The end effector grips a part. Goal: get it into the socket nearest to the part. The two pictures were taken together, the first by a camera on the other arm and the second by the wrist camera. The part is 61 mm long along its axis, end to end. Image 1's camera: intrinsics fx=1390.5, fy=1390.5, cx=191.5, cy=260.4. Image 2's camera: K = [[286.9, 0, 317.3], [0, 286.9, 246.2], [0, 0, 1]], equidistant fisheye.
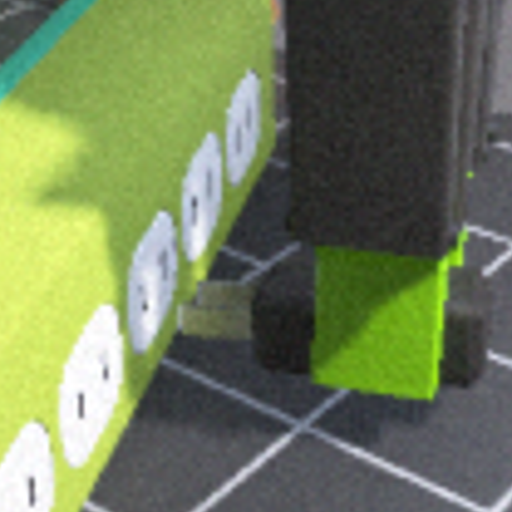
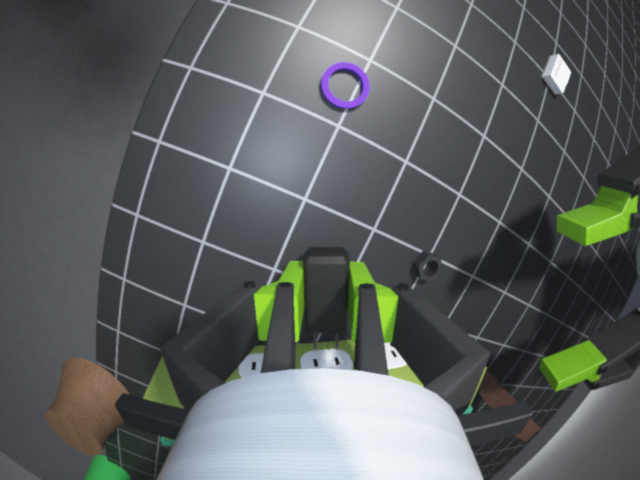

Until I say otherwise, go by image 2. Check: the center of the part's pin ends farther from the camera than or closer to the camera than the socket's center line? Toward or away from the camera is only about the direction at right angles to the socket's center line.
Farther

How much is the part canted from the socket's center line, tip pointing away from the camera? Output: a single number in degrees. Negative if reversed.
+3

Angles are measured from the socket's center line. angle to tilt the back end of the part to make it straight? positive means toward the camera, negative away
-3°

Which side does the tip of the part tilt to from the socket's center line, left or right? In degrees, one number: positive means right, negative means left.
+1

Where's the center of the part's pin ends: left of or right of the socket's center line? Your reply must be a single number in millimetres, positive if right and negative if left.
-1

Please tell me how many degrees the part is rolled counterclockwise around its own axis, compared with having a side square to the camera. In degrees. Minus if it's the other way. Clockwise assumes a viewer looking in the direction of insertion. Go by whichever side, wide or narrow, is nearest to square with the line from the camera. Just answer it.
0

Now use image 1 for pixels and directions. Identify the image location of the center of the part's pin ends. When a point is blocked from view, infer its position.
[189, 306]

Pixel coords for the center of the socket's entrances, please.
[153, 282]

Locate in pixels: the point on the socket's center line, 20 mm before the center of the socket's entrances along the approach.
[247, 293]

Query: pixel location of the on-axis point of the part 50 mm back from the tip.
[432, 324]

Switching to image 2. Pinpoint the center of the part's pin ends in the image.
[325, 347]

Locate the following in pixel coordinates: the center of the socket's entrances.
[326, 361]

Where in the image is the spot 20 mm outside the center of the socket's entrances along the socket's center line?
[327, 334]

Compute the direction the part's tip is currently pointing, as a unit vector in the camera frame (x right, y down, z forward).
[0.01, 0.94, 0.35]

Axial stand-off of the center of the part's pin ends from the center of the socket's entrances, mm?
8 mm

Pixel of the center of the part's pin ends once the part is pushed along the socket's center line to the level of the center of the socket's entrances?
[325, 356]

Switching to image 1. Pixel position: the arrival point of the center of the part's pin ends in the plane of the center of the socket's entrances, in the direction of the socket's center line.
[154, 302]

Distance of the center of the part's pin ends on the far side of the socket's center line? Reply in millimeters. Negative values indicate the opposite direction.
+2

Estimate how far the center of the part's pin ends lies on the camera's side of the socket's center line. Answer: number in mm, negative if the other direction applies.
-2

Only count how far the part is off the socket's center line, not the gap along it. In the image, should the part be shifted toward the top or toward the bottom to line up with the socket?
Toward the top

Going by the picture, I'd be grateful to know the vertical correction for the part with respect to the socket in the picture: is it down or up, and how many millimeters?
Up, 4 mm
